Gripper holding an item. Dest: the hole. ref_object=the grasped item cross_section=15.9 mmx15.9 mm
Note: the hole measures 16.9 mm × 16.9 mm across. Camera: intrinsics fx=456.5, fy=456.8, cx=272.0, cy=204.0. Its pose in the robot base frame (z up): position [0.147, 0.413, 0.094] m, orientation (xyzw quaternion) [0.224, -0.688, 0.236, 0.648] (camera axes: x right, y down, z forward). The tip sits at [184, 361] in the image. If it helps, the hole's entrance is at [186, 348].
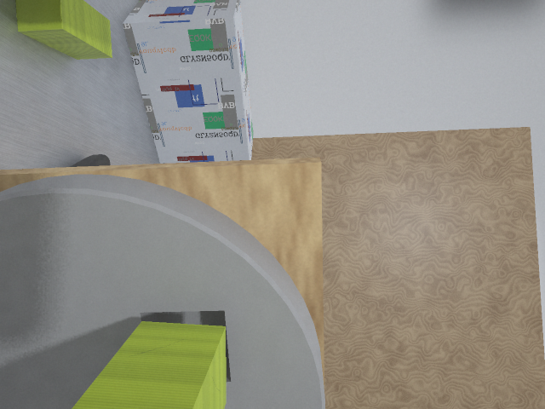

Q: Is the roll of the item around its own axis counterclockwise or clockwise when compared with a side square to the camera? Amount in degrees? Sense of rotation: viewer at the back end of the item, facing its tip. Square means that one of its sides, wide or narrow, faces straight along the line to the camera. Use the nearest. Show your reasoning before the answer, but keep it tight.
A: Across its tip, its midline runs from [144, 359] to [226, 364]
Square to the camera, that would run from [147, 343] to [222, 380]
So it's rolled about 25° counterclockwise
Answer: counterclockwise, 25 deg
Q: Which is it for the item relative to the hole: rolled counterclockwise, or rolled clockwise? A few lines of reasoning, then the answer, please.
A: Across its tip, its midline runs from [144, 359] to [226, 364]
Matched to the hole, that would run from [144, 361] to [226, 362]
So it's rolled about 3° clockwise
Answer: clockwise
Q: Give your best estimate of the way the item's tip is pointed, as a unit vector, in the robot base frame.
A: [-0.64, -0.77, 0.05]
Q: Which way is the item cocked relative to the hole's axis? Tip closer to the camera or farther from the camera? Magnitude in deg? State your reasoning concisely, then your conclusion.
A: Tip at [184, 361]
10 mm back along its center line: [168, 394]
If it were straight, that would be at [171, 399]
The difference has a component of 3.8 px closer to the camera
At about 4.78 px/mm, that's 3.8 / 4.78 = 0.8 mm
Its back end leans asin(0.8 / 10) = 5° that way, so its tip points farther from the camera
Answer: farther, 5 deg
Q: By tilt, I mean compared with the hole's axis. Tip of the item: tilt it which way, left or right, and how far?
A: 5° to the left
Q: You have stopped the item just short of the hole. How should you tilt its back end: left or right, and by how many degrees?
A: Right, 5°
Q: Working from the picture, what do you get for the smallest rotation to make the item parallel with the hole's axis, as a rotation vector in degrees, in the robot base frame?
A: [2, -2, 6]
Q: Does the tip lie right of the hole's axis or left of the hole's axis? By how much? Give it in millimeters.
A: right, 0.5 mm
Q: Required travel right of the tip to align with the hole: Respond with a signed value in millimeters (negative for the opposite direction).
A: -0.5
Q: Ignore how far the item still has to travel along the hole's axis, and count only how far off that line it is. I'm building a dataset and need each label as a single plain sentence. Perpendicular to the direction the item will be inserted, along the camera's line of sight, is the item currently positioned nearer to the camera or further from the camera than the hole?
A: It is positioned nearer to the camera.
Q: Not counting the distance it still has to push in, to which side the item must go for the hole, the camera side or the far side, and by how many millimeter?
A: To the far side, 1.6 mm.
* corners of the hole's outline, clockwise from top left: [140, 312], [224, 310], [231, 381], [151, 383]
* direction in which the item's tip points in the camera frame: [0.09, -0.21, 0.97]
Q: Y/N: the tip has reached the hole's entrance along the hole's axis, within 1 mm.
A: no
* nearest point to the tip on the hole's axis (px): [179, 367]
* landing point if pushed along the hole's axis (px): [191, 342]
